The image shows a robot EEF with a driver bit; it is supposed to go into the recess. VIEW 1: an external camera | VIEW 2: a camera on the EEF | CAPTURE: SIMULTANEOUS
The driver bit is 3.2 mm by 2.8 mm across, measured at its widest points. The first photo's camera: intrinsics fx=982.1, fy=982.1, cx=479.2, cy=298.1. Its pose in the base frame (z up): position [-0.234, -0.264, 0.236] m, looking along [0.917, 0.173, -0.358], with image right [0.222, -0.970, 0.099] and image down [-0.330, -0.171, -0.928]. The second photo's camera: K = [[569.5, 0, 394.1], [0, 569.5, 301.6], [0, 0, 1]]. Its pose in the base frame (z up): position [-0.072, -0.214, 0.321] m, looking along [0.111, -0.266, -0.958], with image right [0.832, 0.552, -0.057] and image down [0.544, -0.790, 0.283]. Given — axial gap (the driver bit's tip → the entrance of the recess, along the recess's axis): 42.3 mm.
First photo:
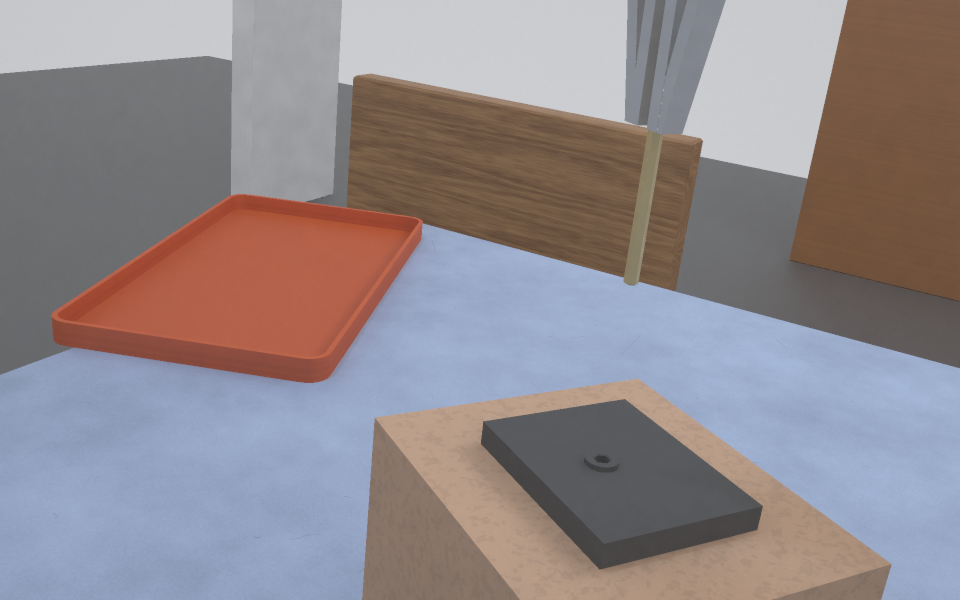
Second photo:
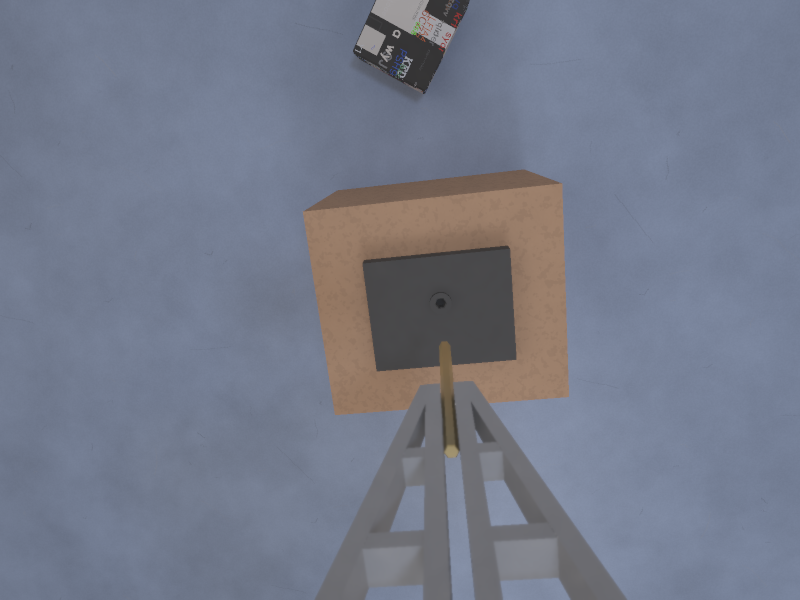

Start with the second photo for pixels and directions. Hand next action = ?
It's lined up and straight, so guide it straight in.

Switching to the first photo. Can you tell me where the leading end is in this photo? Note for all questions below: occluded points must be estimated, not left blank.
[630, 283]

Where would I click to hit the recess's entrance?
[602, 458]

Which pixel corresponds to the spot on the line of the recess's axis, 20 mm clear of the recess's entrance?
[615, 378]

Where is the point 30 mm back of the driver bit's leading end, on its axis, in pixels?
[653, 143]

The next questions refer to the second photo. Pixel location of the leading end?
[444, 345]

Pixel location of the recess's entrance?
[440, 303]

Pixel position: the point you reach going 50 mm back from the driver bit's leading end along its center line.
[450, 433]

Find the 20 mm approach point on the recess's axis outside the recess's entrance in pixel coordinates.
[442, 321]

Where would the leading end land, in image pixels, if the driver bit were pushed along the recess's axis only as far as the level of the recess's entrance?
[441, 303]

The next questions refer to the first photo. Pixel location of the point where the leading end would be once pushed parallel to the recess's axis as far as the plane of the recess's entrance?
[601, 457]
